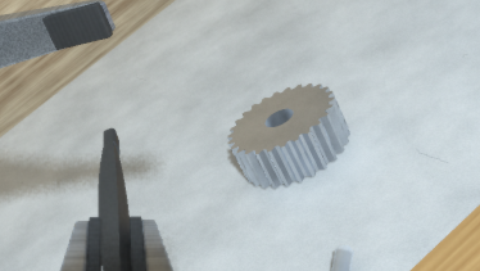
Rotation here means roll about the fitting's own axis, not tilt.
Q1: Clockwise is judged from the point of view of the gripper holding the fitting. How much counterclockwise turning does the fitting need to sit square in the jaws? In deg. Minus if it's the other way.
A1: -19

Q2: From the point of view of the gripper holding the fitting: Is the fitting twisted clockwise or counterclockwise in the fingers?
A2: counterclockwise

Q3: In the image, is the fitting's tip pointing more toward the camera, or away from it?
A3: away

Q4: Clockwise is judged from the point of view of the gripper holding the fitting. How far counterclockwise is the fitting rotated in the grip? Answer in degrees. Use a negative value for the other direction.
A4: +19
